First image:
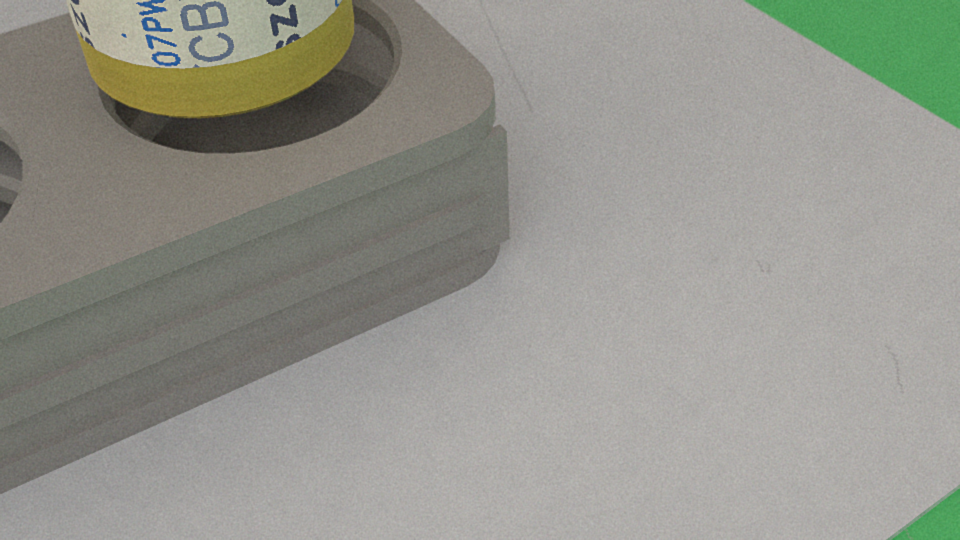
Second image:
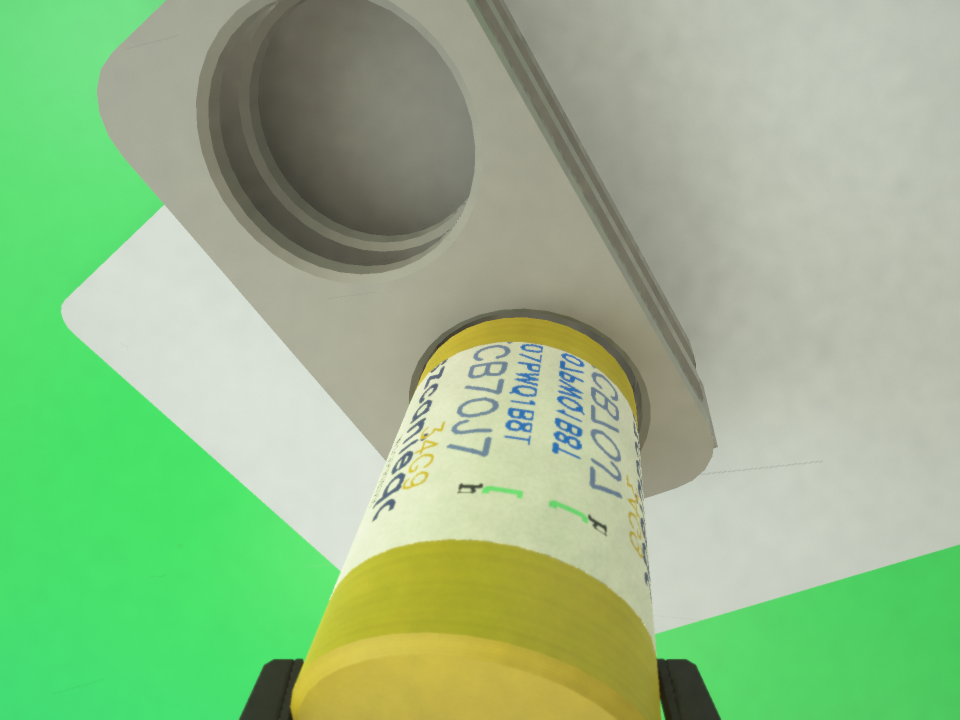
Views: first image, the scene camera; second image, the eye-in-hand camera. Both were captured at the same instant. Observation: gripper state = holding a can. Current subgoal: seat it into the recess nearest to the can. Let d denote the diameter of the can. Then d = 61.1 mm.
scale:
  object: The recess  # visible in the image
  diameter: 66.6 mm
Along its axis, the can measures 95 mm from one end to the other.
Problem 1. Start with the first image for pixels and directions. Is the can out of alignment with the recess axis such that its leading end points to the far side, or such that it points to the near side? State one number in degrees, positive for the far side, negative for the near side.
0.0
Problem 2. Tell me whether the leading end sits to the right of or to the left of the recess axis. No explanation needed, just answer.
left
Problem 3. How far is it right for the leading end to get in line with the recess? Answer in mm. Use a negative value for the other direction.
+5.5
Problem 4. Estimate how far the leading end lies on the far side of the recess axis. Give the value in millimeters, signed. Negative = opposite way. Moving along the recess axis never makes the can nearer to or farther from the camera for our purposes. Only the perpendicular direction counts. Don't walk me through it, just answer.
+1.5
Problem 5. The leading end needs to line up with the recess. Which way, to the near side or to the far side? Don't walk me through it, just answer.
near side
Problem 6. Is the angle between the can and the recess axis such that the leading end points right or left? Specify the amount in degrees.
0.0°
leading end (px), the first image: (223, 42)
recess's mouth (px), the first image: (251, 58)
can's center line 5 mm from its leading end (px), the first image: (219, 24)
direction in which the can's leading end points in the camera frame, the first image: [0.04, 0.71, 0.70]
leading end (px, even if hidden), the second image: (524, 408)
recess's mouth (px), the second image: (526, 415)
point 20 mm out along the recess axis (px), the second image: (519, 460)
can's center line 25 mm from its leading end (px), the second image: (515, 468)
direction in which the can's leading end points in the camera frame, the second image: [0.15, -0.53, 0.83]
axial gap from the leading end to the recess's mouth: 4.4 mm
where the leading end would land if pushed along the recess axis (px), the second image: (526, 399)
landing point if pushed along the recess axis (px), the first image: (227, 59)
